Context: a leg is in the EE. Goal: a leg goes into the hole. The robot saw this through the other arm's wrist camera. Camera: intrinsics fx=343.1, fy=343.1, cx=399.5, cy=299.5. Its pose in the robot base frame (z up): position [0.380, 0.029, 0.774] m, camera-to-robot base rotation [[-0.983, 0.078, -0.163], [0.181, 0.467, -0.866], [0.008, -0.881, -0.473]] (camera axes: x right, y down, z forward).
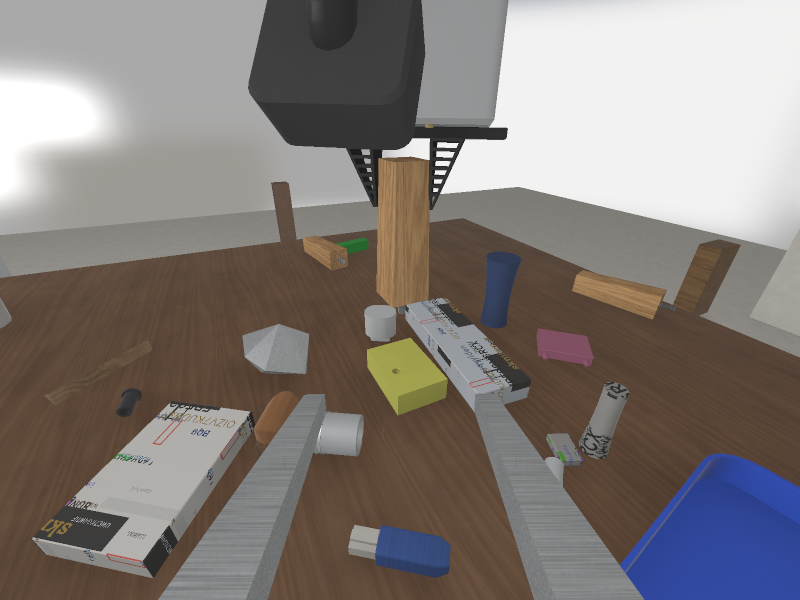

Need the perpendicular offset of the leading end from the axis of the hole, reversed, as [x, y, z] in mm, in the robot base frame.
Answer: [4.1, 1.4, 0.0]
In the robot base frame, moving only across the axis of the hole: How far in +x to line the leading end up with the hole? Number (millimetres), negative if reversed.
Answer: +4.1
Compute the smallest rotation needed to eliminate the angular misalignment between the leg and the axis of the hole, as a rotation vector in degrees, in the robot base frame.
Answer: [0, 0, 0]
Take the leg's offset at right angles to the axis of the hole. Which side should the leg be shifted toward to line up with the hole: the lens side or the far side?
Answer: the lens side
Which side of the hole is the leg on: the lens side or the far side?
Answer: the far side
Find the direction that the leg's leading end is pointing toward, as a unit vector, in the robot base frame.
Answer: [0.00, 0.00, -1.00]
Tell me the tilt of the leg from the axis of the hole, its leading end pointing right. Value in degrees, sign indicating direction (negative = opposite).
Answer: 0
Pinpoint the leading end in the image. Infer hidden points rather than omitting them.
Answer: (401,312)
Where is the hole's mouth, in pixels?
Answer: (396,370)
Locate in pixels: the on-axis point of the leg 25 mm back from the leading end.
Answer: (402,282)
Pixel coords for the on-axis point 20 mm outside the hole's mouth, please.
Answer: (396,351)
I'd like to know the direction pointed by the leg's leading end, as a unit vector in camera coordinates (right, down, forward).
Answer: [-0.01, 0.88, 0.47]
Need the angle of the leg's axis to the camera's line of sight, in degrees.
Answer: 60
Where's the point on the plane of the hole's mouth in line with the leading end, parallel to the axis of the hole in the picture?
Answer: (401,369)
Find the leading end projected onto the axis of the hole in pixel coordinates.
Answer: (396,313)
